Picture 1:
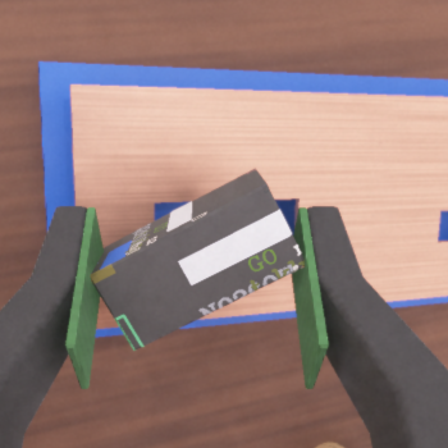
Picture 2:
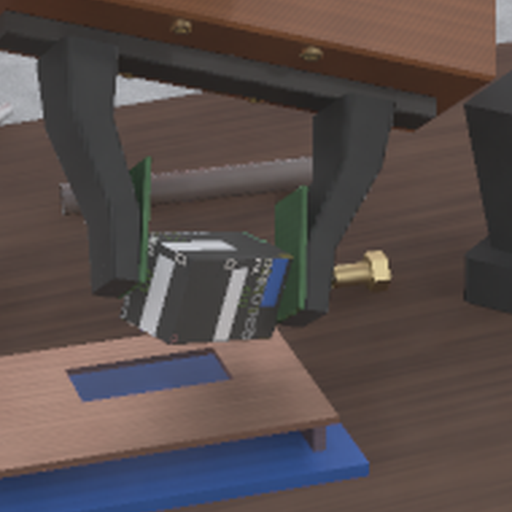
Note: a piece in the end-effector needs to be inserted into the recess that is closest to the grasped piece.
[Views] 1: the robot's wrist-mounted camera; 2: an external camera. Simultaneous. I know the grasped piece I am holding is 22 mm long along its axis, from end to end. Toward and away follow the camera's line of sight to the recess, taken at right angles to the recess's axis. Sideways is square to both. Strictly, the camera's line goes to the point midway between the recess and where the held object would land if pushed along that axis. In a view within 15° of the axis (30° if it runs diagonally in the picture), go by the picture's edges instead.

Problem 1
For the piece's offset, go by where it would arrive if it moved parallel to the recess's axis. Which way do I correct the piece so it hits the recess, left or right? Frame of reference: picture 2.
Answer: left

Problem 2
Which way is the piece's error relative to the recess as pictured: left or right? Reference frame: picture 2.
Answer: Right

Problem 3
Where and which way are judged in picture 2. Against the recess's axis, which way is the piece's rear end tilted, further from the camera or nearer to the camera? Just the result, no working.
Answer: further

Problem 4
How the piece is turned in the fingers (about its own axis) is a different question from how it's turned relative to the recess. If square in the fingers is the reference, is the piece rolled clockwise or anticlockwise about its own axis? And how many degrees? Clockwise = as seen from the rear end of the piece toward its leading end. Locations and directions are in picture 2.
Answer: anticlockwise, 28°

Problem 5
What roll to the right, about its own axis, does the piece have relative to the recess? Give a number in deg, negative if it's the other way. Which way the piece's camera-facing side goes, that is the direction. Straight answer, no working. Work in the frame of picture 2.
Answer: 29

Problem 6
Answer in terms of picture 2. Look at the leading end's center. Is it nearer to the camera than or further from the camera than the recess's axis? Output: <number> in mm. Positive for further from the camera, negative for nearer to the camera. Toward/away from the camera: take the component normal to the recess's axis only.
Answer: 1.9

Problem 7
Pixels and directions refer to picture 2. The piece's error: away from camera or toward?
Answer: Away from the camera.

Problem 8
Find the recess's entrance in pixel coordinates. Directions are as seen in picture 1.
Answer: x=229, y=237

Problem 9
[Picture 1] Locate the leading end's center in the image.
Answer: x=197, y=241

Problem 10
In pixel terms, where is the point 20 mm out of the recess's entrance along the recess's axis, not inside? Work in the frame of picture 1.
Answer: x=263, y=252

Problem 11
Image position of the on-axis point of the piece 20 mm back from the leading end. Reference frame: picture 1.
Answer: x=197, y=268

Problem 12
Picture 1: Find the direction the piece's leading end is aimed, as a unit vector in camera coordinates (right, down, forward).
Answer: [0.00, -0.29, 0.96]

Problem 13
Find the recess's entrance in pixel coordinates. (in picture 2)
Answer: x=149, y=374

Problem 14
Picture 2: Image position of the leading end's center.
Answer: x=196, y=329

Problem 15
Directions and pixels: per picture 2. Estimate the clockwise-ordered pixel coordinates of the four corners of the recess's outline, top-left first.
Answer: x=64, y=369, x=213, y=347, x=234, y=379, x=82, y=402

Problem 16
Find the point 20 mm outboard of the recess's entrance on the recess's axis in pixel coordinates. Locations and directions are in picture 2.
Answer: x=146, y=298

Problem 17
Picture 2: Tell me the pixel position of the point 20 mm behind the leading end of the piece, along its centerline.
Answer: x=218, y=250

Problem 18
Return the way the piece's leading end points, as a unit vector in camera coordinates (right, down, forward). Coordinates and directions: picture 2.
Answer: [-0.27, 0.93, 0.24]

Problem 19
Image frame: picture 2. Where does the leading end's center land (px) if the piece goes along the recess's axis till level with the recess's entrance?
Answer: x=197, y=369

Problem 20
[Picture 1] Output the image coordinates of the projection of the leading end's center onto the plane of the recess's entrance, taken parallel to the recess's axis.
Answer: x=183, y=234
